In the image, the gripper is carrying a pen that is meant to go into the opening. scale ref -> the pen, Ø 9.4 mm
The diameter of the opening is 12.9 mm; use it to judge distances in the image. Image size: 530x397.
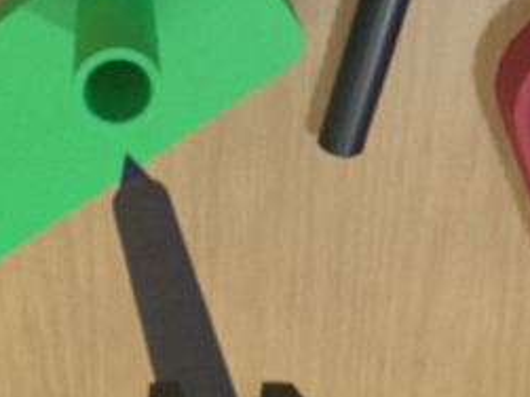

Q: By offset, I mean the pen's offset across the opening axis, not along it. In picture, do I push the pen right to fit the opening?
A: No
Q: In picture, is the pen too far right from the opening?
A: Yes
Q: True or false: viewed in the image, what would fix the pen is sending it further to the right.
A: False
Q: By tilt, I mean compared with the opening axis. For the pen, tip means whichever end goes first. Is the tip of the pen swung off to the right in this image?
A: No.
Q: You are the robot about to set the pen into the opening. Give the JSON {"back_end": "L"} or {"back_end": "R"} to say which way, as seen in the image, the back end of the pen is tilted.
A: {"back_end": "R"}
